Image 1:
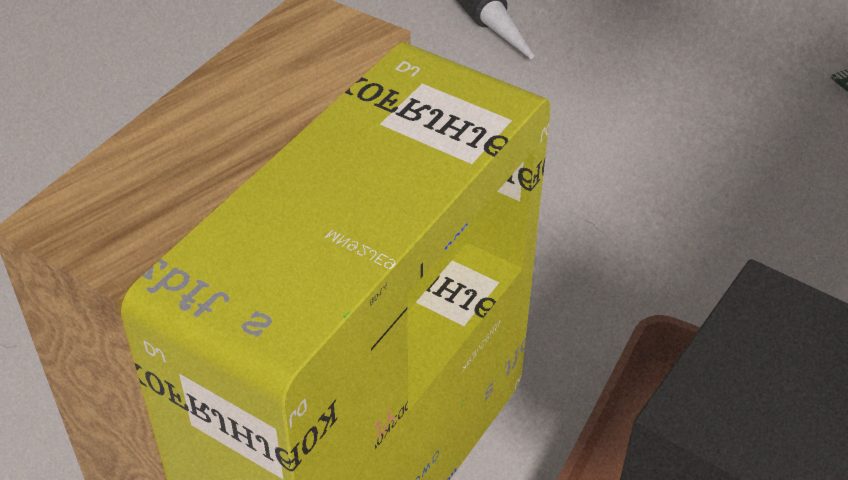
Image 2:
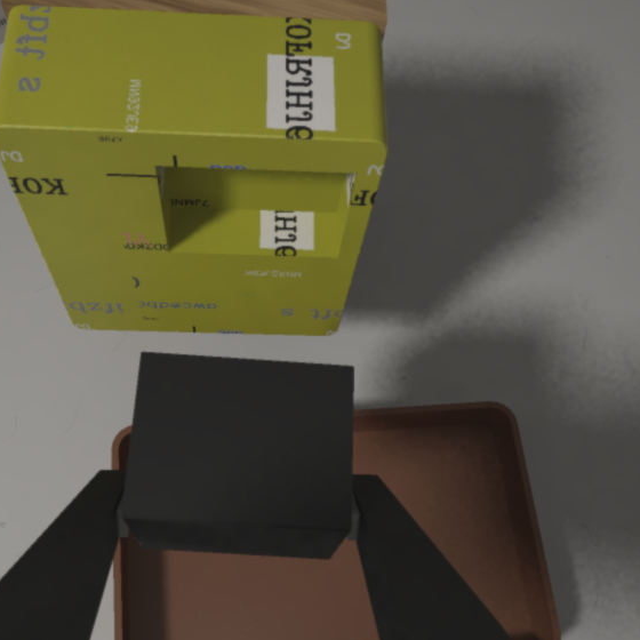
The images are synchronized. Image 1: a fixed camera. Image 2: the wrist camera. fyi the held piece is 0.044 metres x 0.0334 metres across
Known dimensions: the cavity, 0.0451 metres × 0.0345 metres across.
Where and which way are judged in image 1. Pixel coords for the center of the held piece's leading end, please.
[678, 392]

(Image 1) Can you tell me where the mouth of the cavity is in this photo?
[471, 279]

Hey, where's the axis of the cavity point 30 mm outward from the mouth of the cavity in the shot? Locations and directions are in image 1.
[610, 345]

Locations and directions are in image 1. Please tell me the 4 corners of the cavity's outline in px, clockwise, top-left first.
[534, 148], [523, 268], [408, 411], [407, 293]

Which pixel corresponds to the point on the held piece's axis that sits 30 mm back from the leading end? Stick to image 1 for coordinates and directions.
[837, 476]

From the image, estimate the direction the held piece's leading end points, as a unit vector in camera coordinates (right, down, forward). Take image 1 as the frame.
[-0.81, -0.42, 0.40]

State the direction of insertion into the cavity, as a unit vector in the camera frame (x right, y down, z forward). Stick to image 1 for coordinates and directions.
[-0.84, -0.39, 0.37]

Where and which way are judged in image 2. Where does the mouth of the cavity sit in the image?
[255, 216]

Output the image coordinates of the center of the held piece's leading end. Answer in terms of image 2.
[247, 388]

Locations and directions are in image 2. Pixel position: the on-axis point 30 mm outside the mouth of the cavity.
[253, 326]

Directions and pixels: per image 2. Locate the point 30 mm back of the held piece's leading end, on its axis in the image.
[238, 518]

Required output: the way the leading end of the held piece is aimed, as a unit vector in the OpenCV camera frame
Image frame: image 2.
[0.05, -0.94, 0.33]

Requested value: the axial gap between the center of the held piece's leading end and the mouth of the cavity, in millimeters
45 mm

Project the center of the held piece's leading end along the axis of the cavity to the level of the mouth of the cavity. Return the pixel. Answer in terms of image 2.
[250, 221]

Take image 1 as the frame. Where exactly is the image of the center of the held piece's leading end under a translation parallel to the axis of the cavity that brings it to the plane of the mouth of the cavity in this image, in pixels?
[468, 291]

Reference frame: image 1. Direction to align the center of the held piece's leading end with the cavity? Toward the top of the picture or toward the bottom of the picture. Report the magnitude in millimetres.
up, 2 mm

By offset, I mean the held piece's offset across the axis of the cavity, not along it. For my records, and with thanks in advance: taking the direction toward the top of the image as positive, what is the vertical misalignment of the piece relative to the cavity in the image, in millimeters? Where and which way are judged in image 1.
-2 mm

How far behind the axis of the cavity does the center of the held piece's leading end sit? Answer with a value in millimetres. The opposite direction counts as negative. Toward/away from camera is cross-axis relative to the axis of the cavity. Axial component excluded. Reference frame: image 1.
1

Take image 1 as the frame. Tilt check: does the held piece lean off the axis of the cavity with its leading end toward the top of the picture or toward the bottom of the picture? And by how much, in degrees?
up, 2°

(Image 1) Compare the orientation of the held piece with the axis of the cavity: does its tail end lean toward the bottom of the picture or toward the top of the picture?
down

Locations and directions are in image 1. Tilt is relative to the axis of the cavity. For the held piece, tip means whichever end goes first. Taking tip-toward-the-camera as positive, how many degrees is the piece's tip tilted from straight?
-2 degrees
